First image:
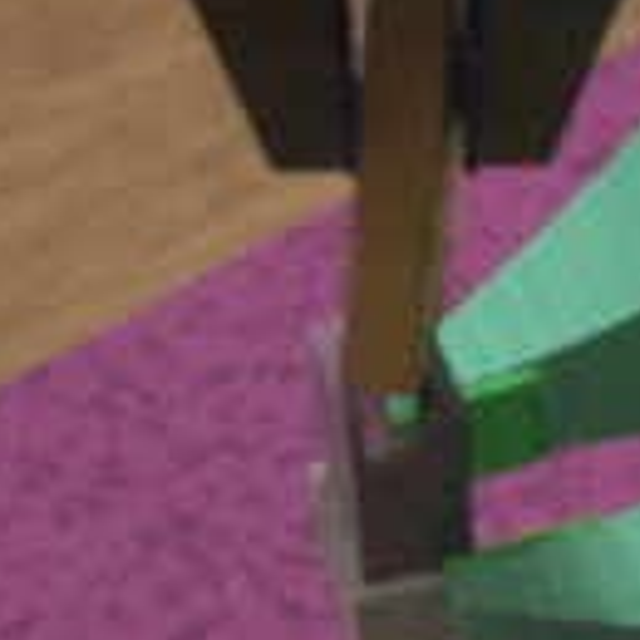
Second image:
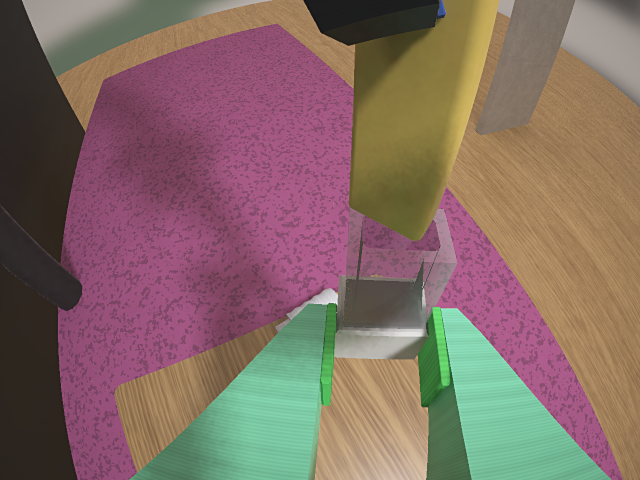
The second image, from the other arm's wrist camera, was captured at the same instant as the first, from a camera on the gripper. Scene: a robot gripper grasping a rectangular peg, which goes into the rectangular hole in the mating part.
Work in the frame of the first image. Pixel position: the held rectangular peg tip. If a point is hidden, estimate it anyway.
[392, 349]

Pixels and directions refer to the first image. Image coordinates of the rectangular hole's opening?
[387, 370]

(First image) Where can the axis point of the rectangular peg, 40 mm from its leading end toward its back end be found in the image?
[422, 13]

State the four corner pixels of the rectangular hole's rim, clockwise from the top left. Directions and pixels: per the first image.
[333, 335], [406, 318], [442, 406], [366, 425]

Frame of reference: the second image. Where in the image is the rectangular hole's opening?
[401, 231]

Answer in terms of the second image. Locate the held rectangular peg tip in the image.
[392, 208]

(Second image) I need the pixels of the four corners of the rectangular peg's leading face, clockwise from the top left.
[369, 177], [437, 211], [418, 243], [345, 205]

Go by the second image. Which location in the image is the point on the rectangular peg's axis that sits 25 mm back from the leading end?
[421, 50]

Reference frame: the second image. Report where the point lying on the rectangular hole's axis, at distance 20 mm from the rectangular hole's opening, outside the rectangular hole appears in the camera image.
[422, 122]

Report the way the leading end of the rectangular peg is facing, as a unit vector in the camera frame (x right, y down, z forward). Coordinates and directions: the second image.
[0.03, 0.57, 0.82]

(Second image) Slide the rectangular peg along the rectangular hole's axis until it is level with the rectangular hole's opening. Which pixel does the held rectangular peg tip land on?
[388, 231]

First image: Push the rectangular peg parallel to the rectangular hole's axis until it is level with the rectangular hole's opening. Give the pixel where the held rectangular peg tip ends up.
[394, 384]

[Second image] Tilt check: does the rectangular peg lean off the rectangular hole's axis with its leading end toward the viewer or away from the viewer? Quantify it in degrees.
away, 6°

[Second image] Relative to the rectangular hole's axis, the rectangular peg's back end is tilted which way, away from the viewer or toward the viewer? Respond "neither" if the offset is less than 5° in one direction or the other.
toward

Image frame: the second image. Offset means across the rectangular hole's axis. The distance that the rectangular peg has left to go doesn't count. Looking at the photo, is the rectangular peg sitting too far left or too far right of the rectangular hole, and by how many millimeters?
Too far left, 2.1 mm

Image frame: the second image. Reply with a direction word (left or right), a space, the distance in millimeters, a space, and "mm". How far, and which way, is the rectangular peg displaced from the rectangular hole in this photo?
left 2.1 mm

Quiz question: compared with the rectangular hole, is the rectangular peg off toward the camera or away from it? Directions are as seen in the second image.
Toward it

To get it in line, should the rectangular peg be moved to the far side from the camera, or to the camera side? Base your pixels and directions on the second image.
To the far side from the camera, 0.7 mm.

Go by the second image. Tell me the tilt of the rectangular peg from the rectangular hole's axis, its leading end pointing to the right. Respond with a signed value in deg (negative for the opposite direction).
-2

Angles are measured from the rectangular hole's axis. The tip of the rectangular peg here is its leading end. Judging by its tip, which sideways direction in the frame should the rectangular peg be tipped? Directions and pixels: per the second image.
Right

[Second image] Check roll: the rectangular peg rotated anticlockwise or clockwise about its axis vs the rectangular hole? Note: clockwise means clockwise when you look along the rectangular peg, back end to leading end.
clockwise

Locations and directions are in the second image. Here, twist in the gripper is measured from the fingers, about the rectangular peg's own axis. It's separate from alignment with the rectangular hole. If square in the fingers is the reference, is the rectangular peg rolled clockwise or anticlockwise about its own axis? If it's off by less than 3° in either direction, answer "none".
clockwise

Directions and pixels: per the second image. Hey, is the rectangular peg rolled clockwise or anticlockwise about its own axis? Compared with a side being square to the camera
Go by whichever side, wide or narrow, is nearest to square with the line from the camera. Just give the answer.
clockwise

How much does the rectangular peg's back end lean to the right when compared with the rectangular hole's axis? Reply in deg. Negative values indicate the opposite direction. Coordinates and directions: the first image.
6

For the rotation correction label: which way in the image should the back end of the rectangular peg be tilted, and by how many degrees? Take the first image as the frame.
Left, 6°
